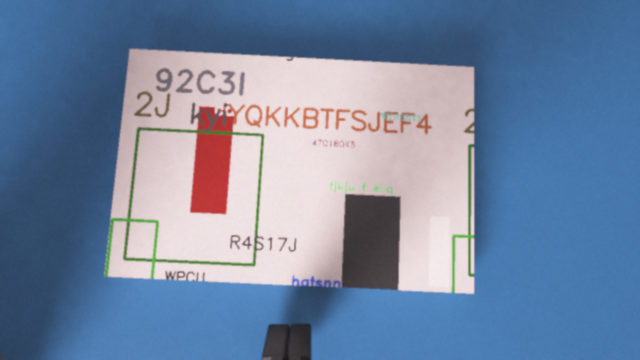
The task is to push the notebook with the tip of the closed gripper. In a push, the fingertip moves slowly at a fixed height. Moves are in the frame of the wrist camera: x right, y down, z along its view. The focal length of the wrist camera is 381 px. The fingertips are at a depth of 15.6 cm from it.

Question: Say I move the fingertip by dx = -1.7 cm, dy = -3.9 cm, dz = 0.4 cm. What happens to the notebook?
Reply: It slides, and turns clockwise by about 10° (seen from above).
